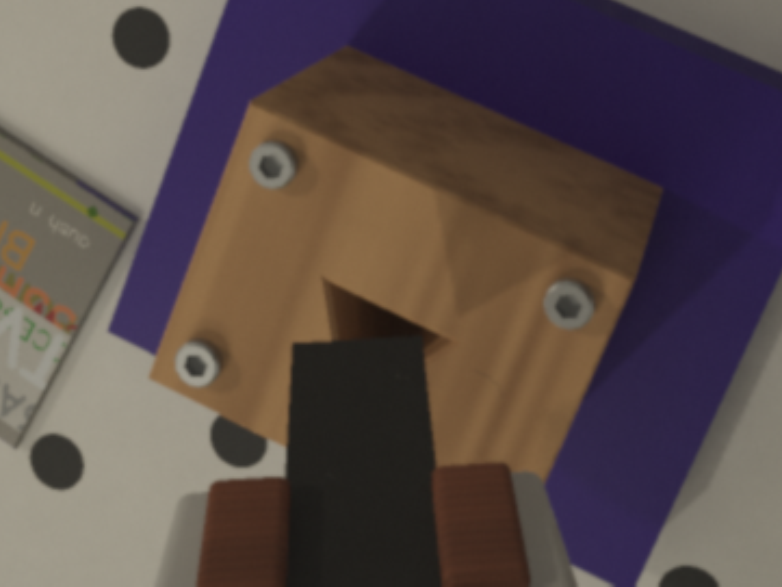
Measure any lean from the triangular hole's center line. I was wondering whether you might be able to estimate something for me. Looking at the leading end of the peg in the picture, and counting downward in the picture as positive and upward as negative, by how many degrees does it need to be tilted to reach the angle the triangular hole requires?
+10°
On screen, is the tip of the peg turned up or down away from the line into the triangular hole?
up
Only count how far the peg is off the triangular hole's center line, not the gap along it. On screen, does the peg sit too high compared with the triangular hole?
Yes
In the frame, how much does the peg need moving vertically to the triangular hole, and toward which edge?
2.5 mm, toward the bottom edge
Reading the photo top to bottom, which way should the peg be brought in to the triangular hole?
Toward the bottom
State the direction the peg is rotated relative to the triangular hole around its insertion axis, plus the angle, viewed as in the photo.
counterclockwise, 21°
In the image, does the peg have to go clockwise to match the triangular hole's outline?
Yes.
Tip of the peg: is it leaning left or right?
Left.
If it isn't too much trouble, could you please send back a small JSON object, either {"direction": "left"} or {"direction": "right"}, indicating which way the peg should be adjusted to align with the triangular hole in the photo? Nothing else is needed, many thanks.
{"direction": "left"}
